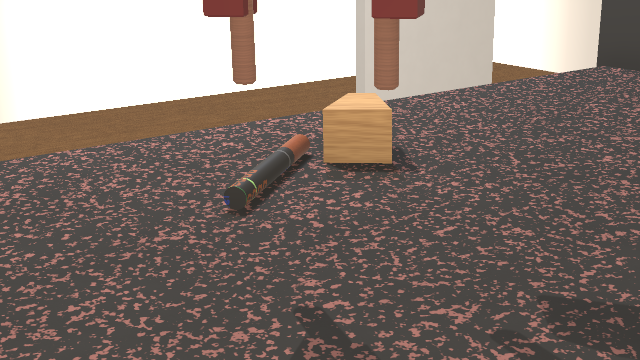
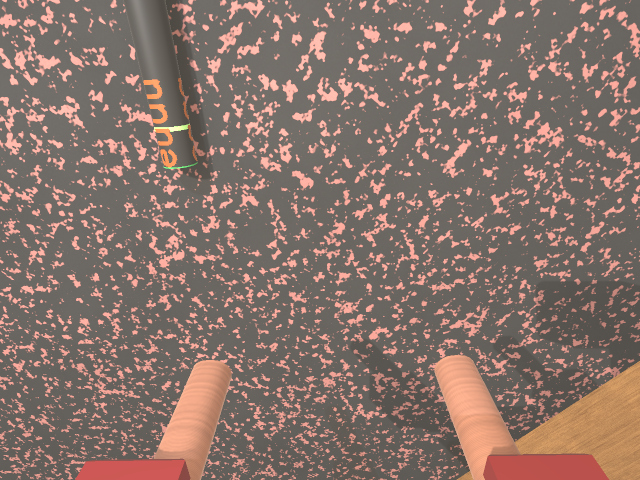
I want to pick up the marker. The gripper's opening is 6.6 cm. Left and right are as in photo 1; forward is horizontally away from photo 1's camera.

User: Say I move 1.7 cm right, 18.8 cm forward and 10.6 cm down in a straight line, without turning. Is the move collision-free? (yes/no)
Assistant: no
